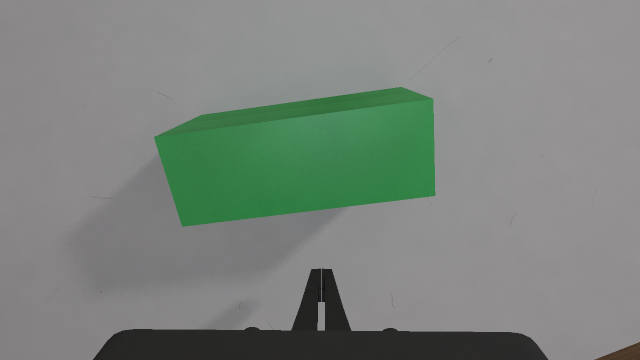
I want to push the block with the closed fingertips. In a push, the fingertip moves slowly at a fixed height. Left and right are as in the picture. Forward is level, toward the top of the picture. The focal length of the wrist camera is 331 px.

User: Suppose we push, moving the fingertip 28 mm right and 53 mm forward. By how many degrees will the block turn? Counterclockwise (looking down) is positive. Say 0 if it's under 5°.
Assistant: 17
